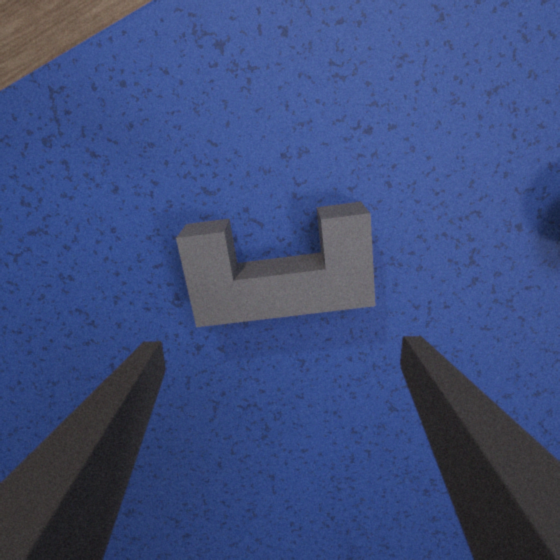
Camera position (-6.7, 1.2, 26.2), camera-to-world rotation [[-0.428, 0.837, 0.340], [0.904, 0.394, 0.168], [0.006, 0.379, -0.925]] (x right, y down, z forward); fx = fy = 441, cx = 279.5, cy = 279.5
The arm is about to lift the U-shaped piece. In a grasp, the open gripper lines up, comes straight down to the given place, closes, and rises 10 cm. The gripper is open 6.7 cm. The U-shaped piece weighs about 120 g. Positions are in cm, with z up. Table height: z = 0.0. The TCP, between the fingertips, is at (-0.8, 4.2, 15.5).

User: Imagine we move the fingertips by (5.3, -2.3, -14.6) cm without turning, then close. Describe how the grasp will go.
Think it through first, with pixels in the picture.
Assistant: Open fingertips: (155, 281) and (262, 279)
Their height above the table: 0.8 cm
Way in: a finger hits the U-shaped piece at (268, 286).
Answer: A finger hits the U-shaped piece on the way in.
